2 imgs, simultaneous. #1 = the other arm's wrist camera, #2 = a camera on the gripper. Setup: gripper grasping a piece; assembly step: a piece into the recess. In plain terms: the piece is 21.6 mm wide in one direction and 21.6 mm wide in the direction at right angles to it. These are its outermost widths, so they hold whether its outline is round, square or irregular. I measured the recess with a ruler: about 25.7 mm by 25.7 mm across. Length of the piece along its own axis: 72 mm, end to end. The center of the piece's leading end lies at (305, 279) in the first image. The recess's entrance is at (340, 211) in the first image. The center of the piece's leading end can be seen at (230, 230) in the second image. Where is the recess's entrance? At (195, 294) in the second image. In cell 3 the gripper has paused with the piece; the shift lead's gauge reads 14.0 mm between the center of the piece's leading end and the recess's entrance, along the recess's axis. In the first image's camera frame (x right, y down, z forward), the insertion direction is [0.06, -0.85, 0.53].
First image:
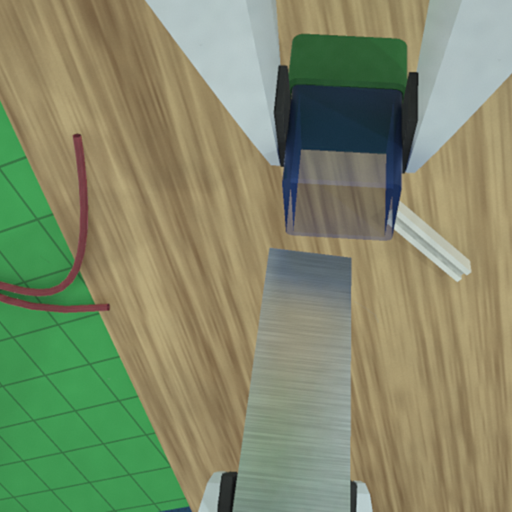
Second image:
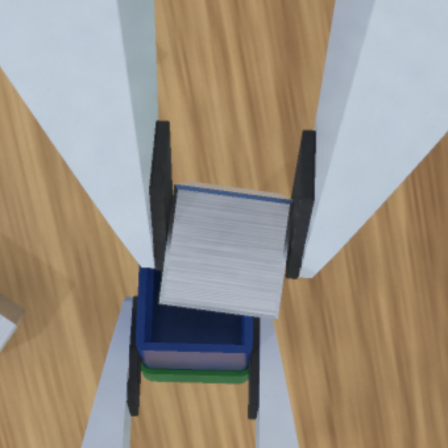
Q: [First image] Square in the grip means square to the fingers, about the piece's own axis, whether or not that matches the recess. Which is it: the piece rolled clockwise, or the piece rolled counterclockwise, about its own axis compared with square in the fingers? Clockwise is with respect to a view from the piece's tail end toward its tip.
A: Clockwise
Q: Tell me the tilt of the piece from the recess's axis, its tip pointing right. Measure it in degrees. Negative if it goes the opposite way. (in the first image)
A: -0.6
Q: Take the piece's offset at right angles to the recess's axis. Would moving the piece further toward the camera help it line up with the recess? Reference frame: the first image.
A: Yes
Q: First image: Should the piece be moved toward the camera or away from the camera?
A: toward the camera
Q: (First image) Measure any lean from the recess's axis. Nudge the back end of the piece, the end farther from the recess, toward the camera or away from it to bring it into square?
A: Away from it
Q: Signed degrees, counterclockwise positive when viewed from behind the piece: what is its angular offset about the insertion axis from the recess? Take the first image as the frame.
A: -6.2
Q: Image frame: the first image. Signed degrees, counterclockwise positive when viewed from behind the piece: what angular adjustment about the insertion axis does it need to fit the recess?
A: +6.2
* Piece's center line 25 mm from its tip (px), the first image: (300, 353)
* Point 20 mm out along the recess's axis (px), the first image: (336, 280)
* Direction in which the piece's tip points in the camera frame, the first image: [0.04, -0.62, 0.78]
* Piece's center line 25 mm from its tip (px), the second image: (229, 236)
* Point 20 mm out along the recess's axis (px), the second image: (194, 276)
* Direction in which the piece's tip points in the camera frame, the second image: [0.01, -0.12, 0.99]
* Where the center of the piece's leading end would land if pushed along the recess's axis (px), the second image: (228, 245)
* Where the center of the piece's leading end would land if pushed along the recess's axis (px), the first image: (309, 233)
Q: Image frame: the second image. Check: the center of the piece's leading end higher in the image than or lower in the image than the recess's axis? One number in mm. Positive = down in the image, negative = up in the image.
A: -13
